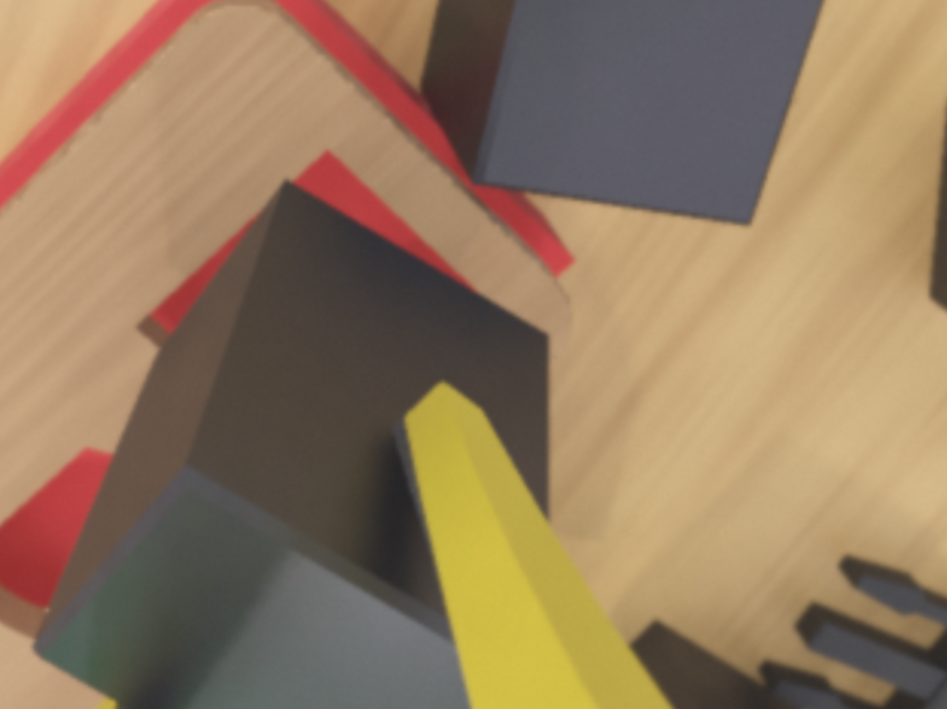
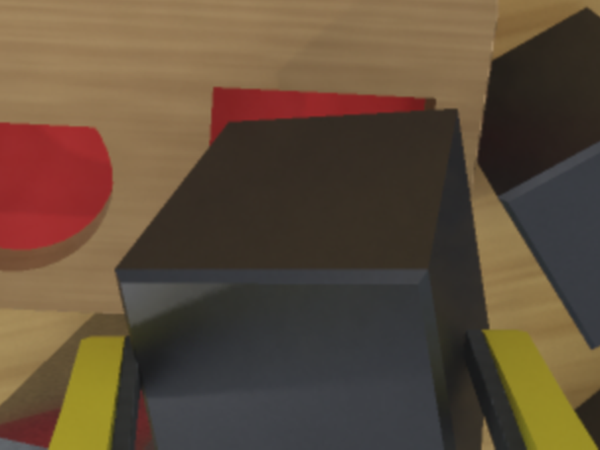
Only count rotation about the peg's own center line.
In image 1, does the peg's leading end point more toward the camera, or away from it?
Away

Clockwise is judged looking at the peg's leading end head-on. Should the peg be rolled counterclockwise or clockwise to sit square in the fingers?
Counterclockwise
